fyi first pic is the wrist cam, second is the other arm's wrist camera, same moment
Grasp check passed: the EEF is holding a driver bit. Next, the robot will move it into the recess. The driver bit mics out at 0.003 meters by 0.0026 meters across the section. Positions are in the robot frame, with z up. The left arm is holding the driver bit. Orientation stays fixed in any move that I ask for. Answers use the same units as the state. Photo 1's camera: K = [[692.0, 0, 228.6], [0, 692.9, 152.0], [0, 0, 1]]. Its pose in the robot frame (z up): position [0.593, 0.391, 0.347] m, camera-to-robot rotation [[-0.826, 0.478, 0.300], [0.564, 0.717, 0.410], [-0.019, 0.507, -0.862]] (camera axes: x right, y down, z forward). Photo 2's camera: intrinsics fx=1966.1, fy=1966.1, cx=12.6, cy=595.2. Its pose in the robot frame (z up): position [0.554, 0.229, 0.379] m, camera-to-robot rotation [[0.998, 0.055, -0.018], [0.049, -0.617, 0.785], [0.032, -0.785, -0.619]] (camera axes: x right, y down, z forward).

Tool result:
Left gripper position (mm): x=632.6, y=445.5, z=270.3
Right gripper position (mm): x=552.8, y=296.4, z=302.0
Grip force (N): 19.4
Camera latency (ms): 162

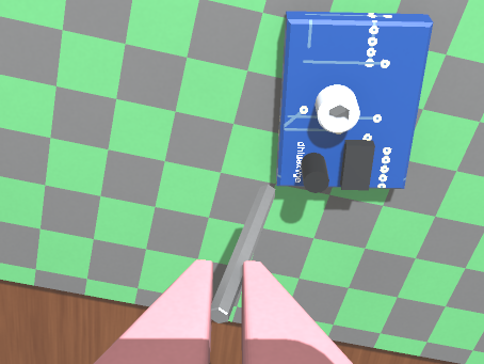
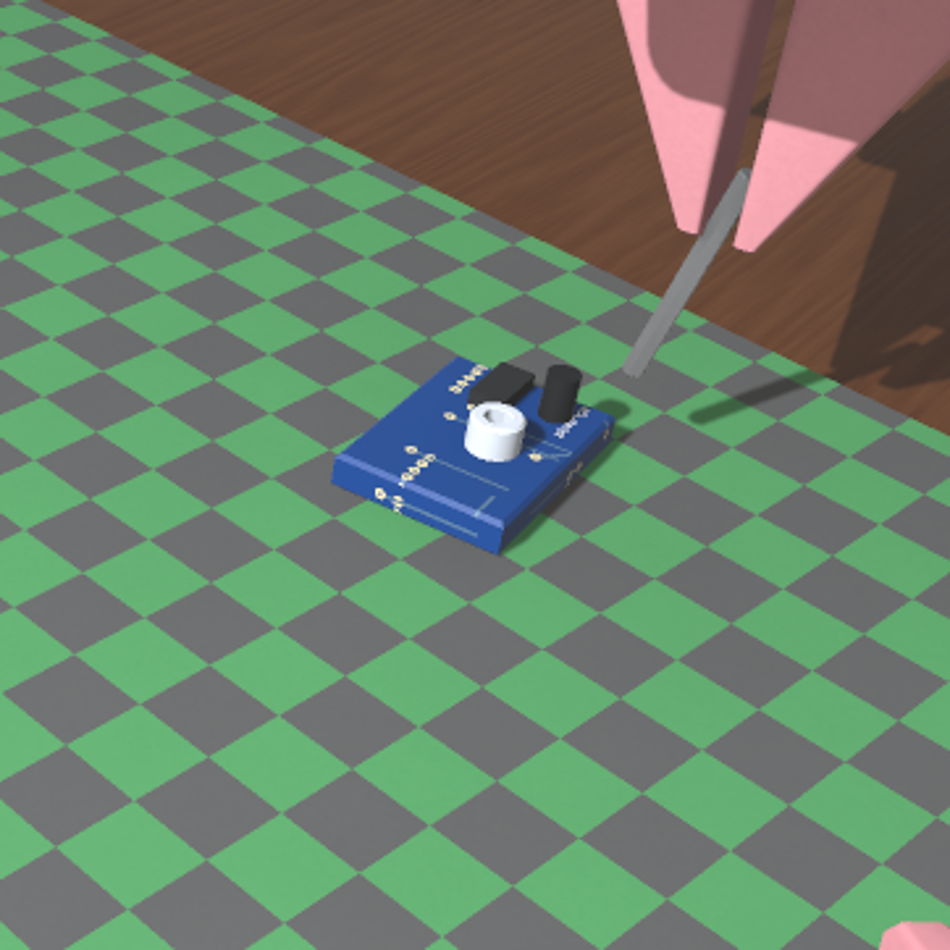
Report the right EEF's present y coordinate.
296.4 mm
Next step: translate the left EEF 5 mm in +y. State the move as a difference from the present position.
x=0.0, y=5.0, z=0.0
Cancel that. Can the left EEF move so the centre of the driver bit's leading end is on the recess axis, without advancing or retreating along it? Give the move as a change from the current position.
x=-16.2, y=-2.8, z=0.0
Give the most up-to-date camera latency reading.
162 ms
